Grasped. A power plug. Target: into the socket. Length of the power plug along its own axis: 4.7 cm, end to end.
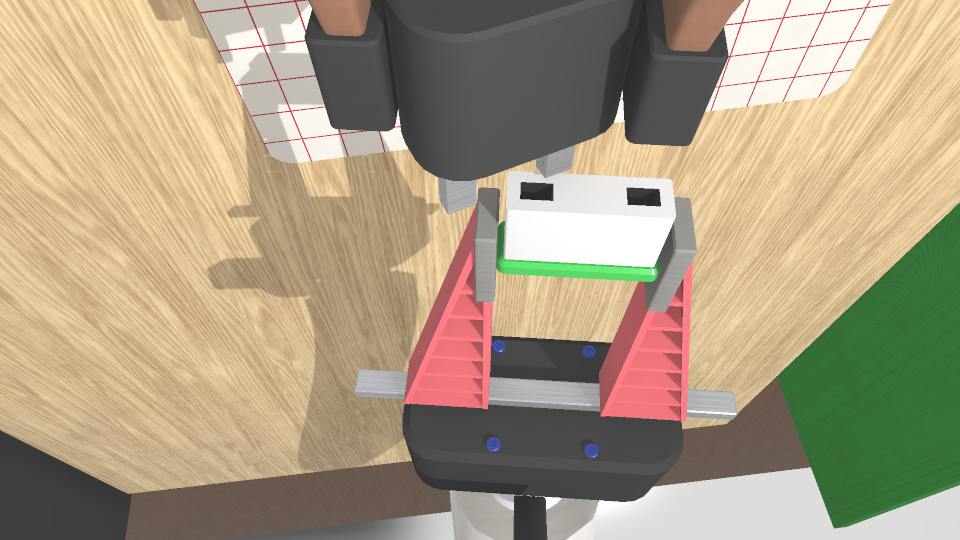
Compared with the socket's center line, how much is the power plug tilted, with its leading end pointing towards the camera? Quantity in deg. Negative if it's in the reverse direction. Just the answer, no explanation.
+3
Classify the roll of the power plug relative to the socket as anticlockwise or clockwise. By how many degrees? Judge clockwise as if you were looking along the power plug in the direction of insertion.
30° anticlockwise
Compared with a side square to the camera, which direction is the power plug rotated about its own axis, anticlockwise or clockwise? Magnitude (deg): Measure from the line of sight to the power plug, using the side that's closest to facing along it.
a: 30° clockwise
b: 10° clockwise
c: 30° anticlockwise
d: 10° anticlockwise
c
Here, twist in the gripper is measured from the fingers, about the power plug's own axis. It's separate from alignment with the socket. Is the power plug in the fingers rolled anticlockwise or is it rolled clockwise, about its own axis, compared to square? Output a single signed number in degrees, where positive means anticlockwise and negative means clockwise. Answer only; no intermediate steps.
+30
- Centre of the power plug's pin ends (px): (506, 186)
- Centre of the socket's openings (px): (590, 194)
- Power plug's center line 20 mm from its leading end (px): (510, 111)
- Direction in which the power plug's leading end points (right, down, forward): [0.00, 0.57, 0.82]
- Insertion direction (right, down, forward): [0.00, 0.52, 0.86]
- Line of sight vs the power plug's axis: 42°
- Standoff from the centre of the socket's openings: 1.5 mm
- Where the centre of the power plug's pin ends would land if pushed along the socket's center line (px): (506, 190)
